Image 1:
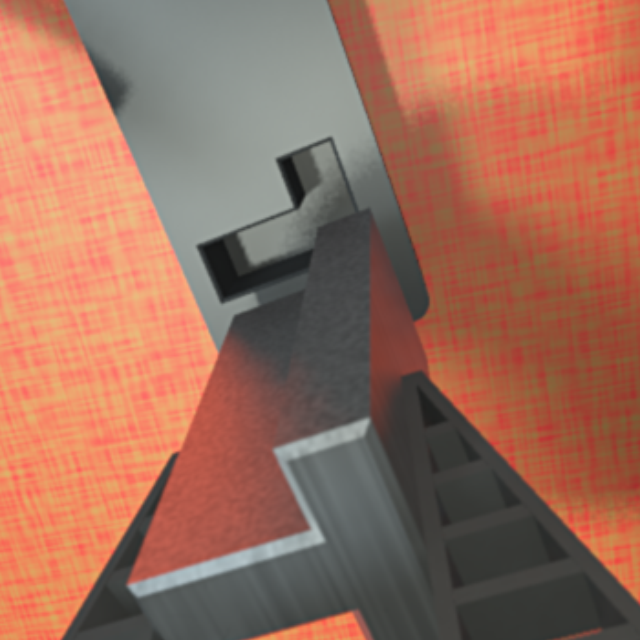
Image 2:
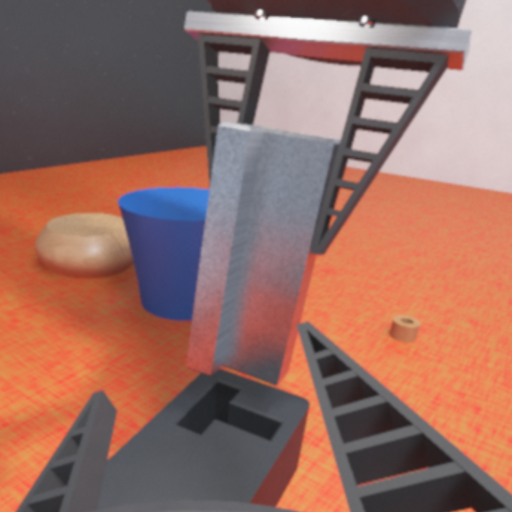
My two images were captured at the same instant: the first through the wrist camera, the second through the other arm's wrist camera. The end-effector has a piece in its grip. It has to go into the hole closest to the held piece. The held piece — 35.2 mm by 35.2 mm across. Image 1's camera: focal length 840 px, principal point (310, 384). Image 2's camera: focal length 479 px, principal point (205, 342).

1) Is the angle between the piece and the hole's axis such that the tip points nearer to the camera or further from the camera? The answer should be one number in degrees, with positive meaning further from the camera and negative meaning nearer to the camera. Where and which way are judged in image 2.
-5

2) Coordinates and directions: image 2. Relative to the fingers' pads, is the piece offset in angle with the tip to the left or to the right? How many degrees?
0 deg

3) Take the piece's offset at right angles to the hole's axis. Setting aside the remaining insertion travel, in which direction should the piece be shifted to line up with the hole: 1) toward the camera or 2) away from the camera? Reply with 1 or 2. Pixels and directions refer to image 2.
1

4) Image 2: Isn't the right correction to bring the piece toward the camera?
Yes

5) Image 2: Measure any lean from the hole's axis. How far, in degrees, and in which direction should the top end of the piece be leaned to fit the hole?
4° to the left

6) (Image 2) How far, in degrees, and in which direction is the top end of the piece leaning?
4° to the right
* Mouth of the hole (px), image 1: (283, 246)
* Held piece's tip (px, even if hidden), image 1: (321, 311)
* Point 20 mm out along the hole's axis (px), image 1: (274, 264)
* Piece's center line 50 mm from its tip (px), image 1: (305, 424)
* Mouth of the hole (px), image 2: (235, 414)
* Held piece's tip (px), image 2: (243, 367)
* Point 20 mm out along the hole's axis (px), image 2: (239, 373)
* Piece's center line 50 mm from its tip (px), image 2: (265, 250)
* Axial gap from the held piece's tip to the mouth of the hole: 13.8 mm
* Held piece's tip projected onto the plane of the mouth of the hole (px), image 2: (240, 393)
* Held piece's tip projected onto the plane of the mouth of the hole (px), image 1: (324, 296)
